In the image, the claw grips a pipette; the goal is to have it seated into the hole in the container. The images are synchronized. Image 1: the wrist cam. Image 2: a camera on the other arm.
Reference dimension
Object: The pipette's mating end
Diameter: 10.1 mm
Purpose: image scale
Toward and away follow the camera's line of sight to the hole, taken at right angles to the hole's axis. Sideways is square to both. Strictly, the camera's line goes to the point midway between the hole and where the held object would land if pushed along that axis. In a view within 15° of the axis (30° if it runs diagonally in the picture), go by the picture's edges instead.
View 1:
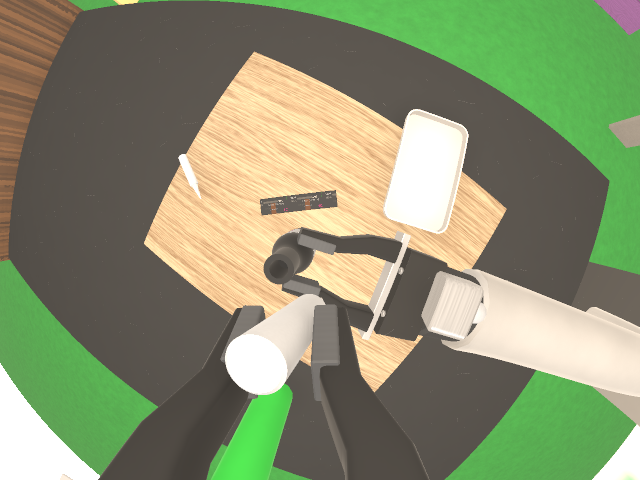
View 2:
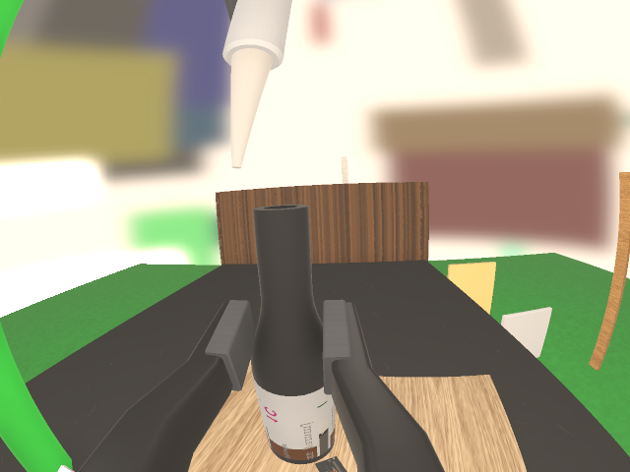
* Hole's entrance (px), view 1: (278, 269)
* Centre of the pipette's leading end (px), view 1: (320, 299)
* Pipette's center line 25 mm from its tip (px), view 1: (311, 309)
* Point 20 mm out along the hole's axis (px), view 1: (271, 277)
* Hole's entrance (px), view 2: (280, 207)
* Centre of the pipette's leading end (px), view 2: (236, 167)
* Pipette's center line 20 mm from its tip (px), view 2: (247, 85)
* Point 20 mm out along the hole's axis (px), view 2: (277, 143)
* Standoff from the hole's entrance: 11 mm
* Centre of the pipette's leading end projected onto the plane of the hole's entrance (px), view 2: (239, 220)
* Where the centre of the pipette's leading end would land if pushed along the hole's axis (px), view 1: (321, 293)
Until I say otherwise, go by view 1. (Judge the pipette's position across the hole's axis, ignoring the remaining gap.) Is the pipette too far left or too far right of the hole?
right
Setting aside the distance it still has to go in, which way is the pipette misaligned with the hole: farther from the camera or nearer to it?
Farther
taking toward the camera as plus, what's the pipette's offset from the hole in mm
-3 mm
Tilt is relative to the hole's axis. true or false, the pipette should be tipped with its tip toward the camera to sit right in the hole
true
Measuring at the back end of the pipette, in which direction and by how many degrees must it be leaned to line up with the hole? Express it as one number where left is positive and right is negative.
-10°
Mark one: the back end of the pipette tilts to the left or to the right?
left
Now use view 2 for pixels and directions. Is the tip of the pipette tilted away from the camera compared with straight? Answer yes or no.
no
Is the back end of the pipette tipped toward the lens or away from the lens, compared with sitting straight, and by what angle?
Away from the lens, 8°
